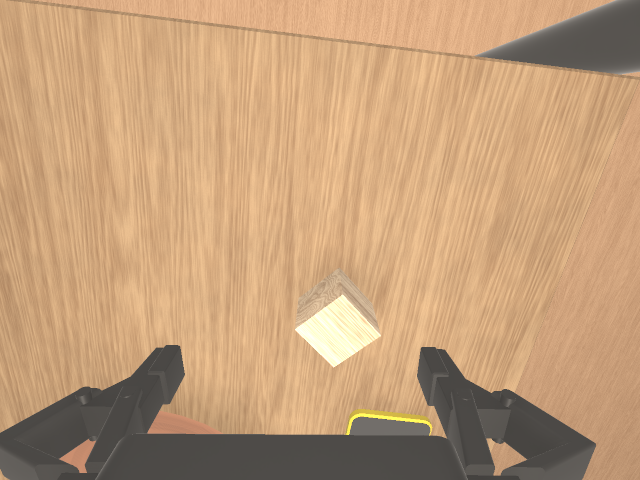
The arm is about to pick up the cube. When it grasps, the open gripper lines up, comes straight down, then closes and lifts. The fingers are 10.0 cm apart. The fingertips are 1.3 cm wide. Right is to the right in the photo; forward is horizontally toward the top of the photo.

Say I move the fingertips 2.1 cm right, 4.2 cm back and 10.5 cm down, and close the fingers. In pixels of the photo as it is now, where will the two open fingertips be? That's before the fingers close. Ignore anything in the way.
(271, 311) and (402, 312)

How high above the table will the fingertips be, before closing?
1.2 cm

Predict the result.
It's held firmly, and lifts cleanly.
